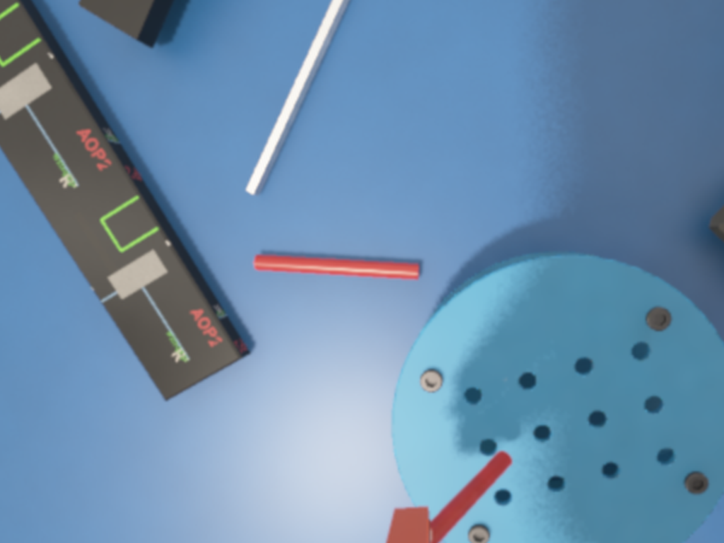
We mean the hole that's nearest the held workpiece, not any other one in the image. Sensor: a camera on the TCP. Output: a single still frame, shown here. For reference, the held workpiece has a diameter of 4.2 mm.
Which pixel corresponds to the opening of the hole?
(488, 447)
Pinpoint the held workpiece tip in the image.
(504, 458)
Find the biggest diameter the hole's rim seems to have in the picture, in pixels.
18 px
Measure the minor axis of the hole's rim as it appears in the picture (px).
17 px
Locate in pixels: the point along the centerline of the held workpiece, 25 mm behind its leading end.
(442, 523)
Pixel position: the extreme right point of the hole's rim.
(497, 446)
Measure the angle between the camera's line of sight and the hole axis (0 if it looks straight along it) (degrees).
21.3°
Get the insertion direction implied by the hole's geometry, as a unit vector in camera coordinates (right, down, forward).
[0.05, -0.20, 0.98]
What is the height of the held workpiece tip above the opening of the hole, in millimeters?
8.3 mm
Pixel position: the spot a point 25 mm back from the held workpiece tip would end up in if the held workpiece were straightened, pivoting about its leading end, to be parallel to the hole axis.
(510, 510)
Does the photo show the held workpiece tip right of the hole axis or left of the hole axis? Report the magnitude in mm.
Right, 3.5 mm
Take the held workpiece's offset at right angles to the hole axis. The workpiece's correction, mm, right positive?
-3.5 mm
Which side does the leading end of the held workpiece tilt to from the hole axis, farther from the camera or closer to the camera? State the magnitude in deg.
Closer, 11.7°
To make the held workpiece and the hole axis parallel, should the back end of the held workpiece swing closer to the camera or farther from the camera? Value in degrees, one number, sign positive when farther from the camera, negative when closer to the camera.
-11.7
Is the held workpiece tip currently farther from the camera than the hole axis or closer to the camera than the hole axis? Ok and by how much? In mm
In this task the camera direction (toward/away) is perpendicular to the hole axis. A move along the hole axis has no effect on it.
Closer, 0.2 mm
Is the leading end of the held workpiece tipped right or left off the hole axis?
Right
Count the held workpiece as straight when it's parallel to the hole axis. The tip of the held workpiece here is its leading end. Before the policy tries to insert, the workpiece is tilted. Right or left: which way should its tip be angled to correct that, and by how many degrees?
Left, 32.5 degrees
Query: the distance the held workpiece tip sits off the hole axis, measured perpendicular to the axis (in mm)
3.5 mm
